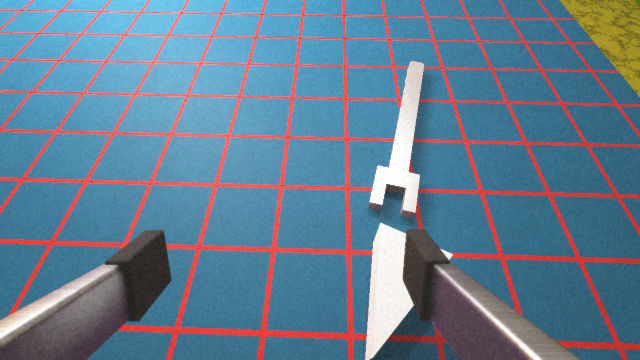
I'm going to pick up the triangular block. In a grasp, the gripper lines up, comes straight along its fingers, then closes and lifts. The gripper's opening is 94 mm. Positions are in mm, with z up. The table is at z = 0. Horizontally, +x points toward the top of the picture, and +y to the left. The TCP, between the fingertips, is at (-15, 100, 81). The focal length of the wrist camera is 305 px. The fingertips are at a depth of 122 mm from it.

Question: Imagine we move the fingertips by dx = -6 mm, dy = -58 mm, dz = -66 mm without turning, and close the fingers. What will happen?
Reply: It's held firmly, and lifts cleanly.

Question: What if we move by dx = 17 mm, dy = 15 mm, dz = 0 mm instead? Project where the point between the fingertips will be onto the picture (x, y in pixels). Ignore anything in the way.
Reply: (254, 218)

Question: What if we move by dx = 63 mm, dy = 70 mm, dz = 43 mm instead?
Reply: (111, 64)

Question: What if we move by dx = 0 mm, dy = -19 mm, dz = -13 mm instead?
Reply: (331, 266)

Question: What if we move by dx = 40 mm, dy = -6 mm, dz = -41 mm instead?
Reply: (308, 213)

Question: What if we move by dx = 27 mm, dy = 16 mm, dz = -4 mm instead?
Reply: (255, 202)

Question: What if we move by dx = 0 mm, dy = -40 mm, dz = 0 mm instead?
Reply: (386, 255)

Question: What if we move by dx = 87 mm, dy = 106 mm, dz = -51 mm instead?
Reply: (149, 162)

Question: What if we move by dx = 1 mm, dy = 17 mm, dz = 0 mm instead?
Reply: (243, 253)
